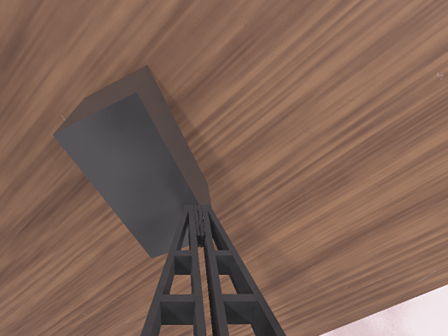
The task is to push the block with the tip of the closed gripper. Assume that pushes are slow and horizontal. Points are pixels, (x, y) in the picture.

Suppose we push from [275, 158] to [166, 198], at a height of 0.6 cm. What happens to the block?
It slides, and turns clockwise by about 45° (seen from above).
